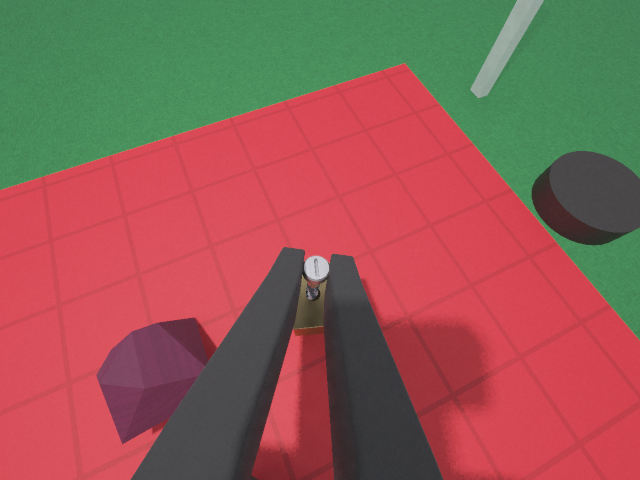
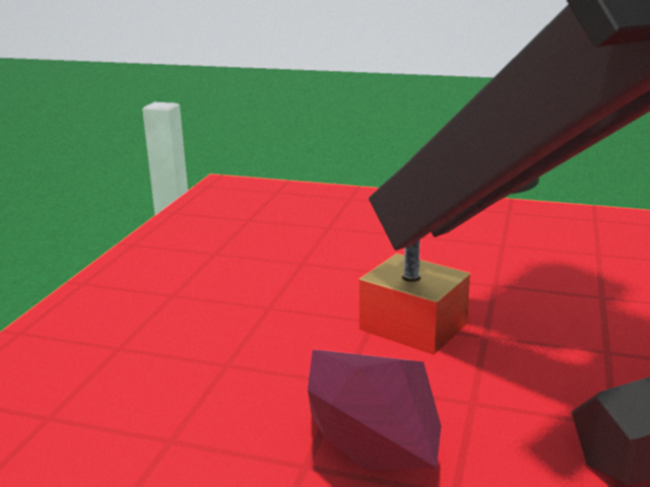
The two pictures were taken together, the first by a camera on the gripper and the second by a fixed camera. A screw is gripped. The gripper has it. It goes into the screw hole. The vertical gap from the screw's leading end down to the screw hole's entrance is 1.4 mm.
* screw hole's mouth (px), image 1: (313, 293)
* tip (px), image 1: (311, 294)
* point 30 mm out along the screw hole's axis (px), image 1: (313, 274)
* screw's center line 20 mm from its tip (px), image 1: (314, 280)
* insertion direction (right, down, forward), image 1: [-0.02, 0.42, 0.91]
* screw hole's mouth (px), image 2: (411, 277)
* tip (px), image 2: (411, 275)
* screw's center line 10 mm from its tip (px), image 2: (412, 250)
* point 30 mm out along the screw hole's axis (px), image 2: (413, 203)
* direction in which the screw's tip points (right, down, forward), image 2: [0.01, 0.94, 0.33]
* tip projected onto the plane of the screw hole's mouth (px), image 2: (411, 279)
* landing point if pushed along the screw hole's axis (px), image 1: (311, 295)

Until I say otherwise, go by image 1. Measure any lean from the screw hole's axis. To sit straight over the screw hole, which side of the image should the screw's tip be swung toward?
Right

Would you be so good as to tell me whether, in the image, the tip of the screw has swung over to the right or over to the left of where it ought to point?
It has swung 4° over to the left.

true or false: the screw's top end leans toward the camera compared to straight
false

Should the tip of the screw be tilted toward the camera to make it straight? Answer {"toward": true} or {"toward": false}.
{"toward": false}

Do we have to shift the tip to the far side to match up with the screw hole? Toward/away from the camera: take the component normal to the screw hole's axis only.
yes

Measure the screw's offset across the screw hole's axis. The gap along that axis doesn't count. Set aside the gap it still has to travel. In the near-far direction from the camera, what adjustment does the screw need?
Move it farther from the camera.
